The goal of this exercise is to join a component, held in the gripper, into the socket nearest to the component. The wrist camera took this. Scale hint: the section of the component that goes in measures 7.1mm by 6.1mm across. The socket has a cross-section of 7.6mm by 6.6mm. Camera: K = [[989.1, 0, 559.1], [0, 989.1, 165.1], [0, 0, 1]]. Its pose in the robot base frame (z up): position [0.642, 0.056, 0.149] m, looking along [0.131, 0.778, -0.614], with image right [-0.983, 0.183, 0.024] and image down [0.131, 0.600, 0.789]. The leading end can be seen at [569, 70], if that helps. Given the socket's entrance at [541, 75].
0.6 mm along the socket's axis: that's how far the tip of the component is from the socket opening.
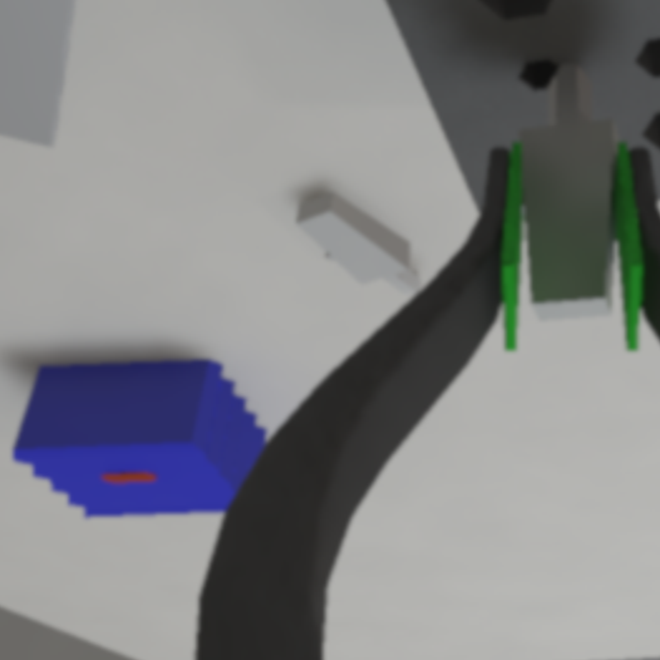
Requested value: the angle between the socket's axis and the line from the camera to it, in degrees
47
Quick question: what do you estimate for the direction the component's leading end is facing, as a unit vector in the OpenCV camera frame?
[0.00, -0.84, 0.54]
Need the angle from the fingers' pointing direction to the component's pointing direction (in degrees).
28
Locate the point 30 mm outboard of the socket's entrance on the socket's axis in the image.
[544, 226]
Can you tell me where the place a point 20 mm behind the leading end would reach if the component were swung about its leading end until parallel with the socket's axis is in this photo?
[573, 167]
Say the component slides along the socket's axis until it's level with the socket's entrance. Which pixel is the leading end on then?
[569, 67]
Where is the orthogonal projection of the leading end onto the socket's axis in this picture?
[542, 77]
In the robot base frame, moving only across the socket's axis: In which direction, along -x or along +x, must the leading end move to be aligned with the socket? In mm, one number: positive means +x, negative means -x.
4.8
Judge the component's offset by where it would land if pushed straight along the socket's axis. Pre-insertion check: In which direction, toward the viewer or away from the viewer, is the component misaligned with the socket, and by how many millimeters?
Toward the viewer, 1.6 mm
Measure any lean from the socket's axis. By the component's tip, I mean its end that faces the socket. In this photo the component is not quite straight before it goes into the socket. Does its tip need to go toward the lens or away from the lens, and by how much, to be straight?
Away from the lens, 5°
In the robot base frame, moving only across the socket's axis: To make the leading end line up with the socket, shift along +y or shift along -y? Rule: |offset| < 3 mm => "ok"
ok
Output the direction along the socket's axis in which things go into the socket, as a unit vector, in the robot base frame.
[0.00, 0.00, -1.00]
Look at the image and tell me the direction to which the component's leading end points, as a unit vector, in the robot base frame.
[-0.04, -0.08, -1.00]
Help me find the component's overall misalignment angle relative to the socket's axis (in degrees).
5
